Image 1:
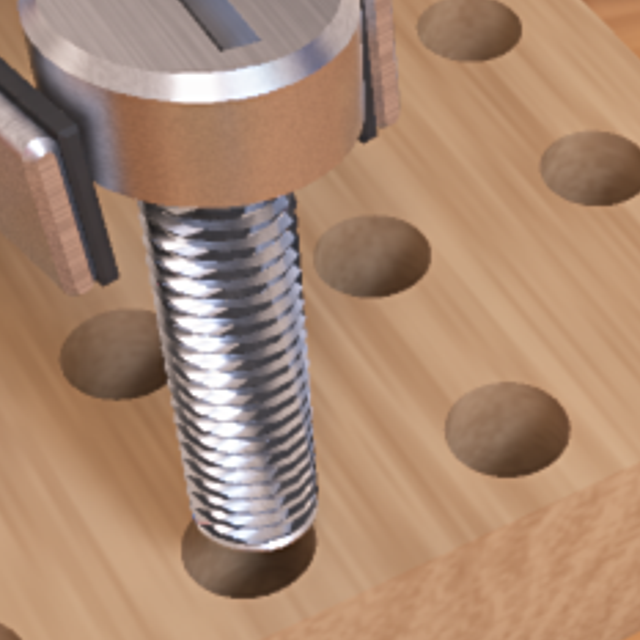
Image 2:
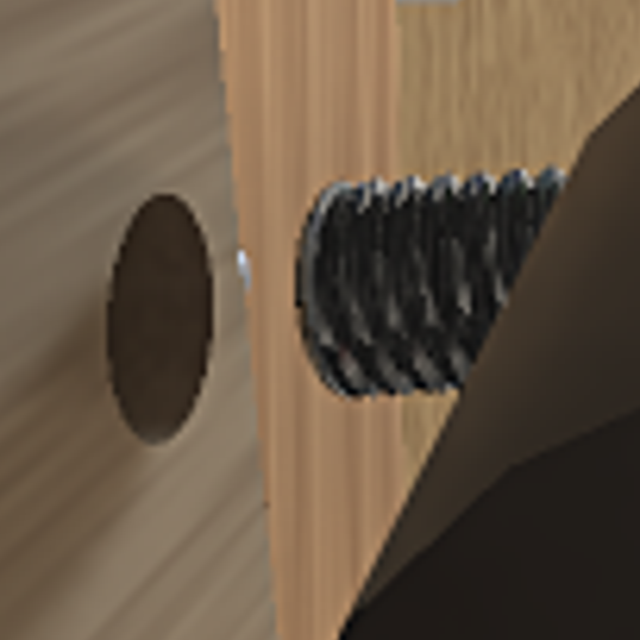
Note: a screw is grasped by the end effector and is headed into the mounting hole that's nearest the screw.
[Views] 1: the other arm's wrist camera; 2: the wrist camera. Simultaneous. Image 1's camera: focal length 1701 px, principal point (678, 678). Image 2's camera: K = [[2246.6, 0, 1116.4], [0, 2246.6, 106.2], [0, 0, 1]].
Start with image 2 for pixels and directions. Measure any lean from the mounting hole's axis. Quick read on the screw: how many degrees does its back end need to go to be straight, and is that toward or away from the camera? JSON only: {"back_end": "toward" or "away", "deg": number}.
{"back_end": "away", "deg": 3}
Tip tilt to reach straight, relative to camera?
3° toward the camera.
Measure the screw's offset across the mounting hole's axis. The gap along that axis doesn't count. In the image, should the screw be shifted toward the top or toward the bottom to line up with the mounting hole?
Toward the bottom
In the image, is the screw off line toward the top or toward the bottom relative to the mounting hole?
Toward the top
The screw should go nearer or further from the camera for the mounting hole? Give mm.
Nearer, 3.1 mm.
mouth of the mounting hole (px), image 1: (249, 544)
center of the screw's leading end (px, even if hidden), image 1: (255, 507)
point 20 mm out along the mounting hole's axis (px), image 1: (225, 444)
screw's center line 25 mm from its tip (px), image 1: (237, 359)
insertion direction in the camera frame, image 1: [-0.07, 0.54, 0.84]
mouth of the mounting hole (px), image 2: (163, 318)
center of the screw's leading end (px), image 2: (337, 290)
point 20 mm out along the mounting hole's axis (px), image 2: (449, 318)
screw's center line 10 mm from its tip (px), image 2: (475, 281)
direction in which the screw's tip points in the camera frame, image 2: [-1.00, 0.07, 0.04]
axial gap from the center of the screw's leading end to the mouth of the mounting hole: 11.0 mm
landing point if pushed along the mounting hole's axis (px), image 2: (182, 290)
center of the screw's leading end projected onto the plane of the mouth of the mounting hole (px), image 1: (267, 560)
